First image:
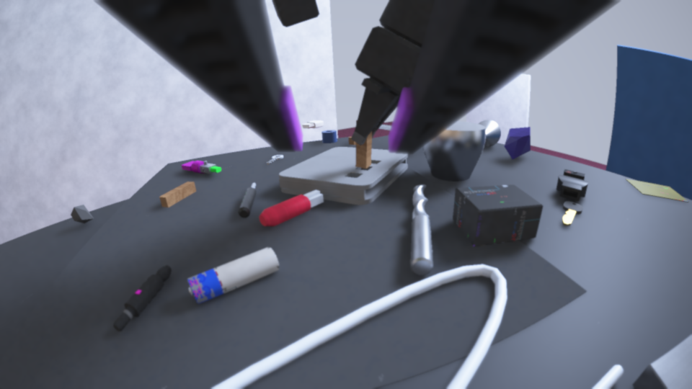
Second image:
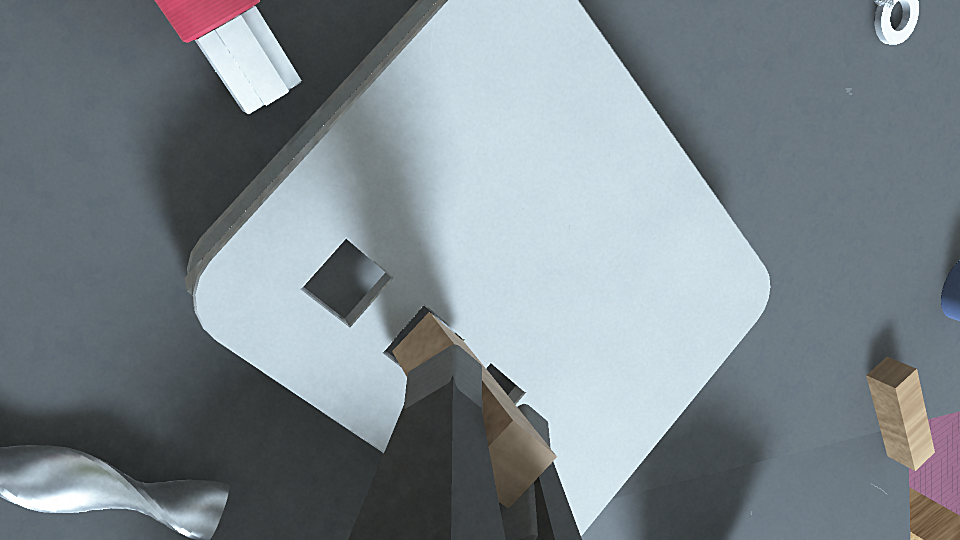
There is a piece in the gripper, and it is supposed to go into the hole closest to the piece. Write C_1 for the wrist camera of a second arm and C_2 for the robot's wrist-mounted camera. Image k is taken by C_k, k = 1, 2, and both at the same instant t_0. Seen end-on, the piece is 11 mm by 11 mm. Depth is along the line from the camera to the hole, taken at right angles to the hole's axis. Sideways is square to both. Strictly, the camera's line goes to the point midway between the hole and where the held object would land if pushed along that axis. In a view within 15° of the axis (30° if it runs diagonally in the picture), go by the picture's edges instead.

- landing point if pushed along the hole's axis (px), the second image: (425, 342)
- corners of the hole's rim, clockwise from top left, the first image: (355, 169), (360, 165), (372, 166), (367, 170)
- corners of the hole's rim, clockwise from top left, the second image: (424, 305), (463, 339), (424, 384), (384, 352)
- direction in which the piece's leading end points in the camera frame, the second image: [-0.34, -0.31, 0.89]
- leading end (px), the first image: (363, 165)

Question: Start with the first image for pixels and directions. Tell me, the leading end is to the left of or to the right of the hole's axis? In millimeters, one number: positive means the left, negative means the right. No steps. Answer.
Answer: 1

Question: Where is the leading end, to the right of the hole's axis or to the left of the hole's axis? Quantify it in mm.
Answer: 1 mm left

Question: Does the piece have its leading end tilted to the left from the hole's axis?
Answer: yes

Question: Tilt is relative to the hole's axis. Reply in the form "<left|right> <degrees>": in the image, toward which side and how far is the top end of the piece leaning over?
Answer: right 3
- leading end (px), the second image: (429, 346)
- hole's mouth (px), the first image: (364, 167)

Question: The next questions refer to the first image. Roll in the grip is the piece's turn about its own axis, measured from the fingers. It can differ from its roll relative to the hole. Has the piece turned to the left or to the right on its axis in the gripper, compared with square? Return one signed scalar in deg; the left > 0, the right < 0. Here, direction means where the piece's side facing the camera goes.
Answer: 0
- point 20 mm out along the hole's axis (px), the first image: (363, 147)
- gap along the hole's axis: 2 mm

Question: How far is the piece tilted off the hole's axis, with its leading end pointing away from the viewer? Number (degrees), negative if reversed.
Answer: 4
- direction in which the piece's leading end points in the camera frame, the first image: [0.00, 0.89, 0.46]
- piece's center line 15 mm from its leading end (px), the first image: (363, 150)
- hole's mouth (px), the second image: (424, 345)
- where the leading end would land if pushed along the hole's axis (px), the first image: (363, 167)

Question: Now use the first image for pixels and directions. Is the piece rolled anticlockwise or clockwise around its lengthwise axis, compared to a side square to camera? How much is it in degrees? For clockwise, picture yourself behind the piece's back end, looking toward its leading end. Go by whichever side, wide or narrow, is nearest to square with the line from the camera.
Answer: Unclear from this view: somewhere between 47 deg clockwise and 7 deg clockwise. A closer look or another angle would help.
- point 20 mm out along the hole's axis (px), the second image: (463, 385)
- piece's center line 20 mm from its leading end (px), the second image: (459, 391)

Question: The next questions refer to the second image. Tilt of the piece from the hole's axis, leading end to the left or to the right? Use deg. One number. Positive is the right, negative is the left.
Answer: 5

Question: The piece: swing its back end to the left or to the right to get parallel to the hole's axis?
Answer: right
